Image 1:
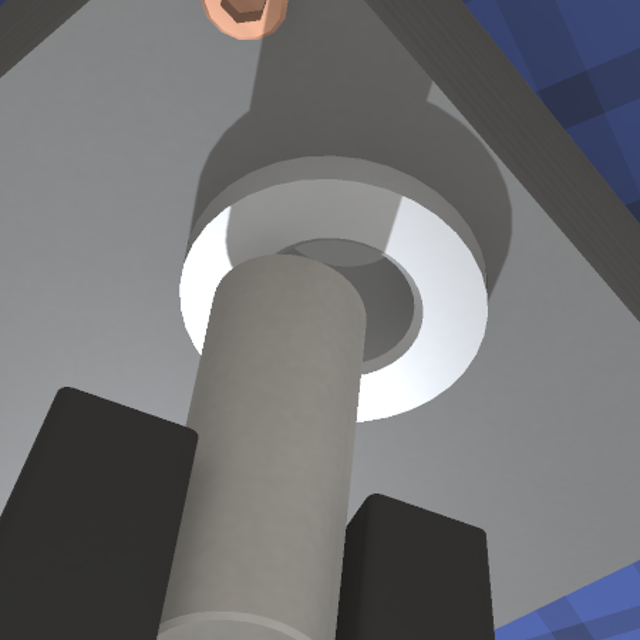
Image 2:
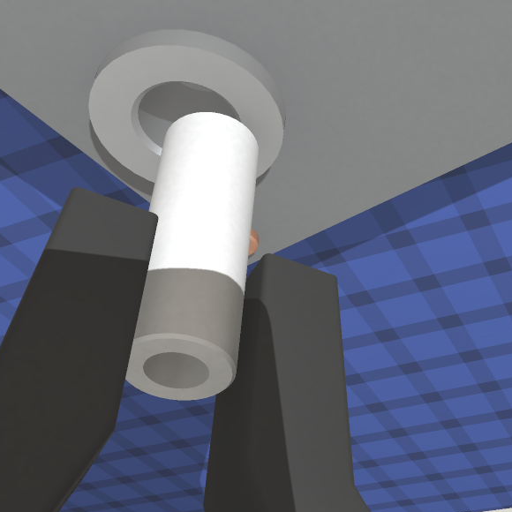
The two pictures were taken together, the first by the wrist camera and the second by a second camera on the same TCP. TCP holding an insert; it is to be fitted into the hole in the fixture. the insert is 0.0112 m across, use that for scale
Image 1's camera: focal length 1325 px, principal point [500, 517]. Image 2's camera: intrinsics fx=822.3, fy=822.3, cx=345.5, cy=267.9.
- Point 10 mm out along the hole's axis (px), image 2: [173, 185]

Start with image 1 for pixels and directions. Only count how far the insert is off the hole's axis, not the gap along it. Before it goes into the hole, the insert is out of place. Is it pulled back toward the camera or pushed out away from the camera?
Pulled back

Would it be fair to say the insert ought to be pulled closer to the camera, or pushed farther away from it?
pushed
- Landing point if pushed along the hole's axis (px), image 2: [214, 135]
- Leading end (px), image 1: [289, 315]
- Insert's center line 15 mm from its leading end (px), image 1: [266, 465]

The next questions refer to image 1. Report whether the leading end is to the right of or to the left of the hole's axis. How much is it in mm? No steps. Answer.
Left, 3 mm

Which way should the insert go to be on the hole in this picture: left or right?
right
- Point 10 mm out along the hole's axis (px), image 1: [328, 400]
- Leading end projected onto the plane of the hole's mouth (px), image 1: [292, 295]
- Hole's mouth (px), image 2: [187, 125]
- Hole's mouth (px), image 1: [335, 310]

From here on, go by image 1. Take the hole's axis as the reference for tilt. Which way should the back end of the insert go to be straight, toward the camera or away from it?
Toward the camera, by 2°.

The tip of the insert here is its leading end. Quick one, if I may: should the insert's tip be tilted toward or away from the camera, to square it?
Away
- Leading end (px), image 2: [211, 149]
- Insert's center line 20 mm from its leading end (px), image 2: [191, 278]
